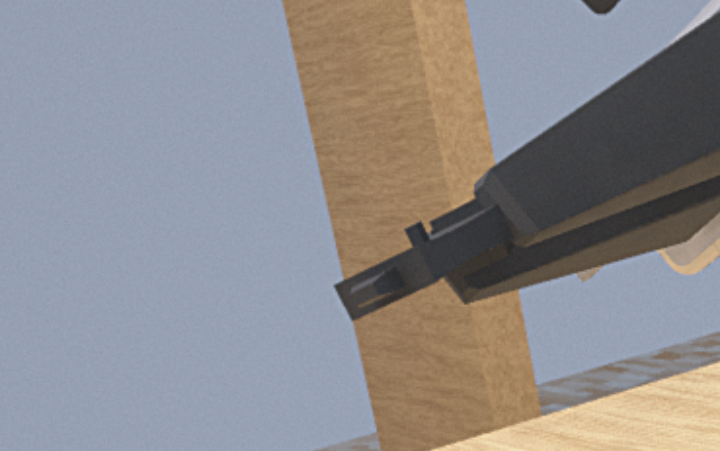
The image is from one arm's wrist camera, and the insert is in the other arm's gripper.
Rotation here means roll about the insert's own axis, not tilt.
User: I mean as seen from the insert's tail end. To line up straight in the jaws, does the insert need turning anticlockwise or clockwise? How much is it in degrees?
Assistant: clockwise, 16.7°

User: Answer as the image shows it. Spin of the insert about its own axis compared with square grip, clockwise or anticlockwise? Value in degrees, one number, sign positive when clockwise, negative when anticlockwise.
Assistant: 16.7

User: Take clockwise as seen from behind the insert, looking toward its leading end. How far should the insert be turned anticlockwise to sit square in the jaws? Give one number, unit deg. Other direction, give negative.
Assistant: -16.7
